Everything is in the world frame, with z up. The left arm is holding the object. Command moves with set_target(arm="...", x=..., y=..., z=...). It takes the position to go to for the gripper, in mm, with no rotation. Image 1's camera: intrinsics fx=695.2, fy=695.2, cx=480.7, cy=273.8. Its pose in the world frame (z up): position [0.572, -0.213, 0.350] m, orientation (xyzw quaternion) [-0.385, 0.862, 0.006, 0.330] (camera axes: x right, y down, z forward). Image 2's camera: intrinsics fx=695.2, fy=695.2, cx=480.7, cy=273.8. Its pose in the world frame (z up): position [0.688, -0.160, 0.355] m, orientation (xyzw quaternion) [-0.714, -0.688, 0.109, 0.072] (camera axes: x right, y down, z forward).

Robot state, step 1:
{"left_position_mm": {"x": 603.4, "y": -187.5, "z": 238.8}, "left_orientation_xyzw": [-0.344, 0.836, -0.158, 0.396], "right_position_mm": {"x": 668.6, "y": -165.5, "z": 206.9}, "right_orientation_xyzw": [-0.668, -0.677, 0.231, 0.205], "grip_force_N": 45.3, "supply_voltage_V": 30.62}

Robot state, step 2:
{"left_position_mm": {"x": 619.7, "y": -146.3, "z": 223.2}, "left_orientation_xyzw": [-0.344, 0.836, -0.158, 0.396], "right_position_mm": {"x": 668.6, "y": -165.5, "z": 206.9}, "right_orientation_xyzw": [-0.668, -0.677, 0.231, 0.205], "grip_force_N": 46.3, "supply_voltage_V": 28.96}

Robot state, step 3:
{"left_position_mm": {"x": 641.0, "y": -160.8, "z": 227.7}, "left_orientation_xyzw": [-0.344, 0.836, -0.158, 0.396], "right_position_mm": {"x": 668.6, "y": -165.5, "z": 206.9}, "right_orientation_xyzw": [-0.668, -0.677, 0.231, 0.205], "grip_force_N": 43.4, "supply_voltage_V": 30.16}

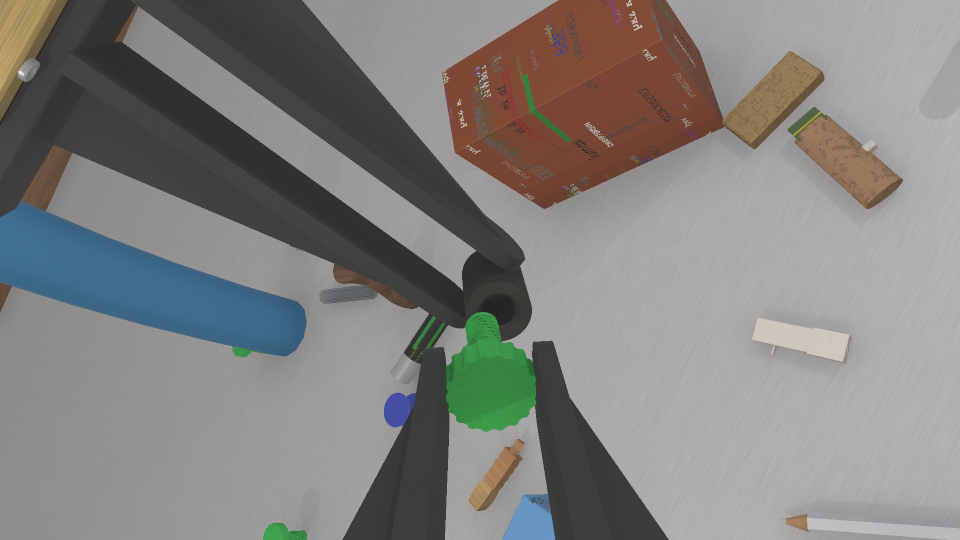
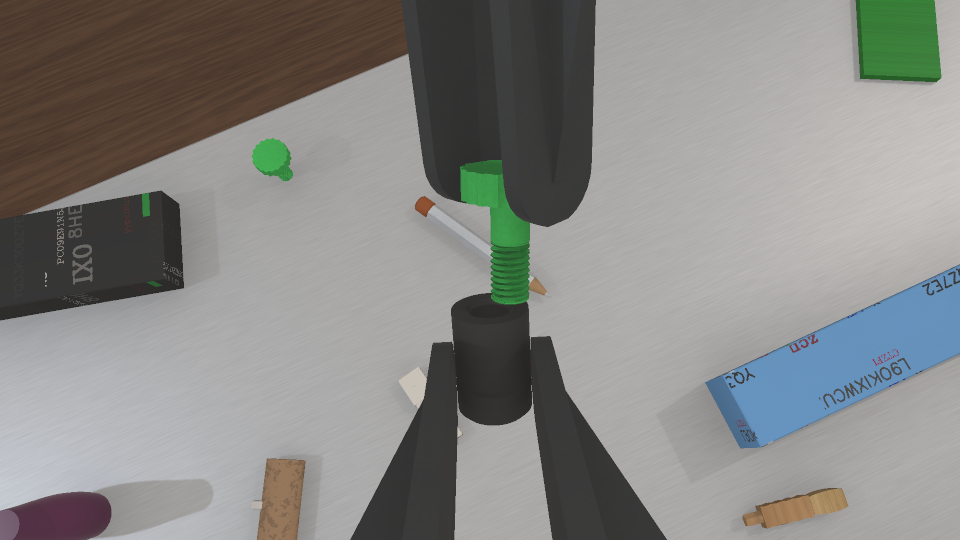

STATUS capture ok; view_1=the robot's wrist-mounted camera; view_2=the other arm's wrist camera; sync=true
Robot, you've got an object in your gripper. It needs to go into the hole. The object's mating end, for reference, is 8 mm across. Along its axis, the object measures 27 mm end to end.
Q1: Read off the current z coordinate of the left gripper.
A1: 227.7
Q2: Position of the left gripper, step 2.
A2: {"x": 619.7, "y": -146.3, "z": 223.2}
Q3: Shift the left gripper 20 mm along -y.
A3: set_target(arm="left", x=641.0, y=-180.8, z=227.7)
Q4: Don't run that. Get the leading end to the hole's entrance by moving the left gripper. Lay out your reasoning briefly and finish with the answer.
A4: Now at {"x": 641.0, "y": -160.8, "z": 227.7}
Move by {"x": 1.1, "y": -4.3, "z": -3.0}
x: 641.0 + 1.1 = 642.1
y: -160.8 - 4.3 = -165.1
z: 227.7 - 3.0 = 224.7
Final answer: set_target(arm="left", x=642.1, y=-165.1, z=224.7)
